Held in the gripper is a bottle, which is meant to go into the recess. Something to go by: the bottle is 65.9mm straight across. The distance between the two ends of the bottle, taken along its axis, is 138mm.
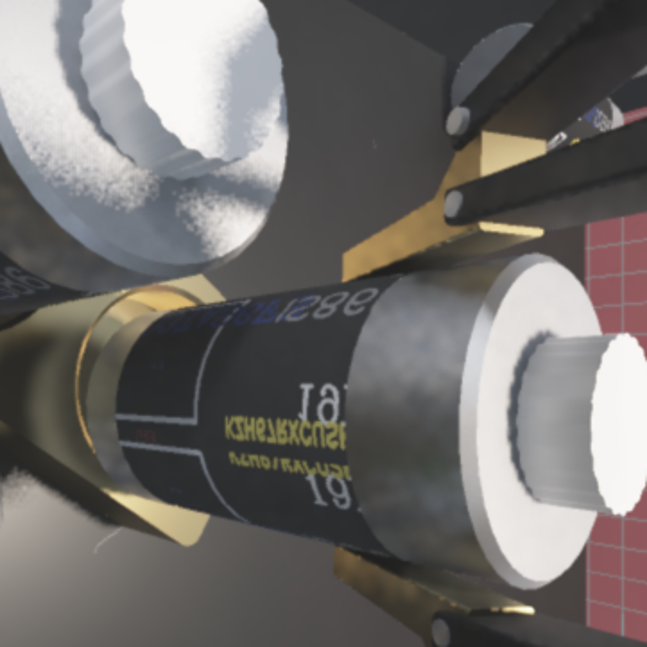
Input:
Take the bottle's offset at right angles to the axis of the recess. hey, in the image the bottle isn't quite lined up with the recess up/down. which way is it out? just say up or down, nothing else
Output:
down
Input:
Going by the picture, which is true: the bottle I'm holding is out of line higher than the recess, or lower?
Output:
lower
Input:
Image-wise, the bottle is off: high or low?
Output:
Low
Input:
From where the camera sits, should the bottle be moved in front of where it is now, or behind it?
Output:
behind
